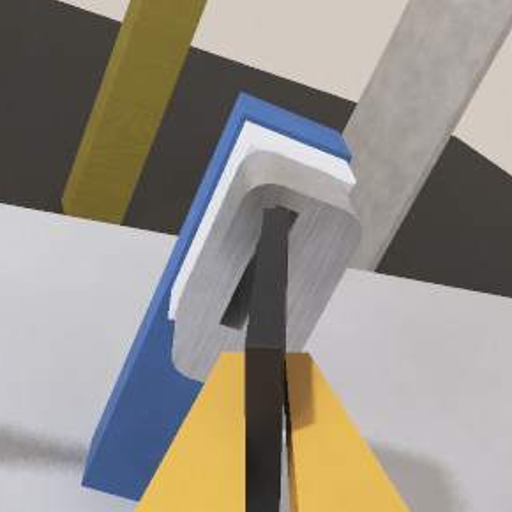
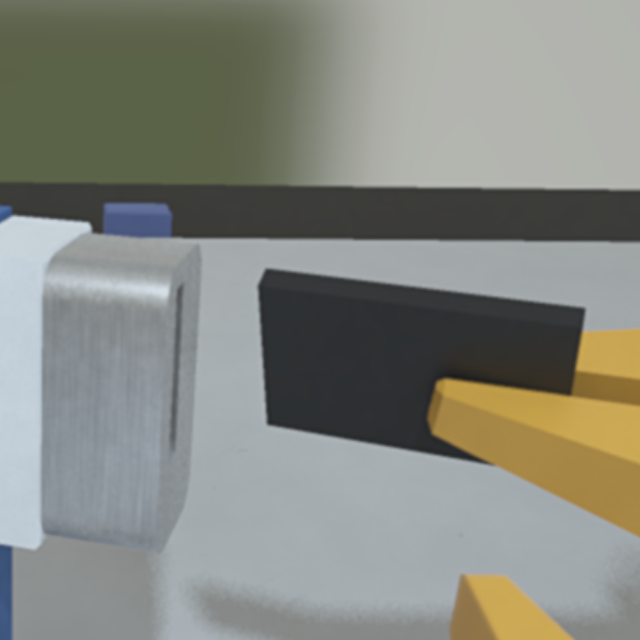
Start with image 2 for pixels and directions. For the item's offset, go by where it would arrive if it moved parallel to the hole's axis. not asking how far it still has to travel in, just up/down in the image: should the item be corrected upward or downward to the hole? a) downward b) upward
a
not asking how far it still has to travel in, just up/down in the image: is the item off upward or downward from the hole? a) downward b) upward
b
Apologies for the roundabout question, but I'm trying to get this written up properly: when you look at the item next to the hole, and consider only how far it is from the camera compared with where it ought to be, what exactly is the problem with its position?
It's too close to the camera
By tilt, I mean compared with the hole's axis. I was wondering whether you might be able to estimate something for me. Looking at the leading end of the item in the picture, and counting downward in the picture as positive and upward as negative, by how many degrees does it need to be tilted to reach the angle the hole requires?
+2°
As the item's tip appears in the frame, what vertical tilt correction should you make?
Tip tilted down
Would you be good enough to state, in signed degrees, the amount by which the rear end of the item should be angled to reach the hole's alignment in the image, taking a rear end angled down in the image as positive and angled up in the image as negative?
-2°
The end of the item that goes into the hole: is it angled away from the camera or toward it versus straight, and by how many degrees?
Away from the camera, 7°
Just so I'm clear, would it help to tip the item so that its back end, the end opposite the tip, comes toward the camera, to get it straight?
No
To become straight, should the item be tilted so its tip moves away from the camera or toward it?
It should be tilted so its tip moves toward the camera.
